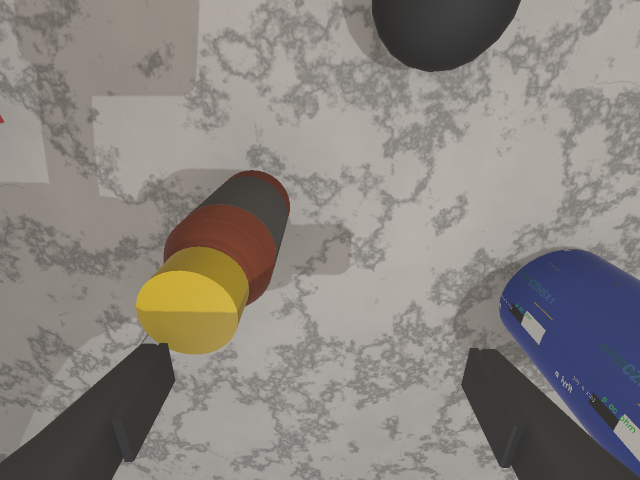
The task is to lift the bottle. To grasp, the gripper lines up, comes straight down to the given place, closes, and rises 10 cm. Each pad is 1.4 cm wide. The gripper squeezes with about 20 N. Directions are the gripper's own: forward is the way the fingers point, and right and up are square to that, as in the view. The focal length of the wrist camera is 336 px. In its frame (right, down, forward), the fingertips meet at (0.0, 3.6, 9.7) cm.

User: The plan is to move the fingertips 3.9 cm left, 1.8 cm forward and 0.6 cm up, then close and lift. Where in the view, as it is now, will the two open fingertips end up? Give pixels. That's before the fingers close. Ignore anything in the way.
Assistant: (74, 305) and (328, 309)

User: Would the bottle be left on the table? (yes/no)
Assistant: no

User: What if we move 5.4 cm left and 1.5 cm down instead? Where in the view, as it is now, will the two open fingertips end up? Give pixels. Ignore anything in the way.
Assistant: (2, 397) and (277, 402)
